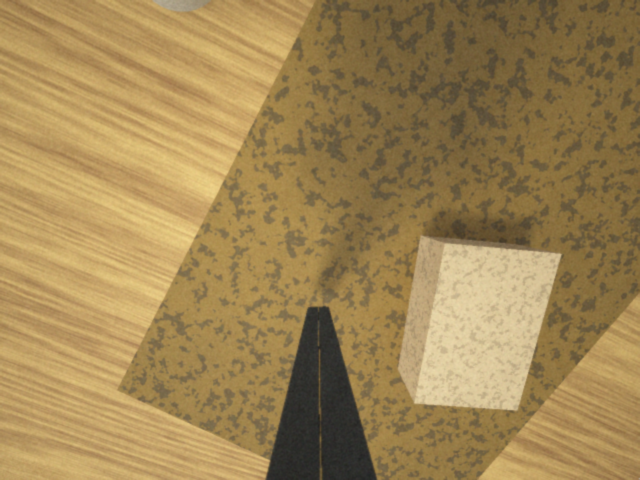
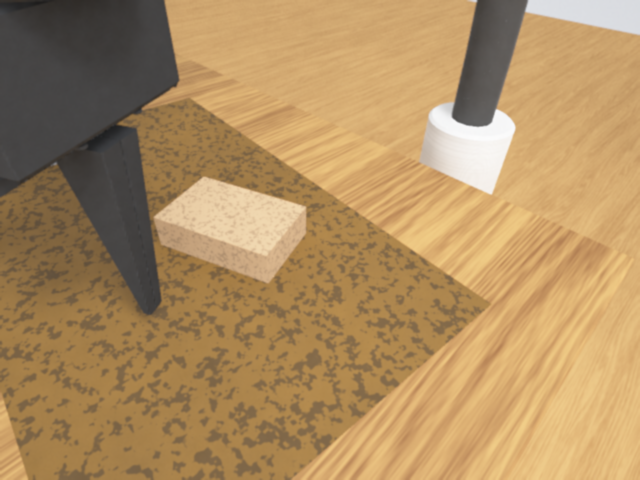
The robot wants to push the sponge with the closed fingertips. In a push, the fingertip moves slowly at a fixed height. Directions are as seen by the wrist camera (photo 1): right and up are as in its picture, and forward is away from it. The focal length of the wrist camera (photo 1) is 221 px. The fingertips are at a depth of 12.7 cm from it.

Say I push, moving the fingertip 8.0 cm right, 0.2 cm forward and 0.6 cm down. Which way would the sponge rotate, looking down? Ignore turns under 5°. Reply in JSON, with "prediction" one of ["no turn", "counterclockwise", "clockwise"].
{"prediction": "no turn"}

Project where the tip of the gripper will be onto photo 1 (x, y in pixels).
(454, 318)

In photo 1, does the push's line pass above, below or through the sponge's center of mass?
Through it
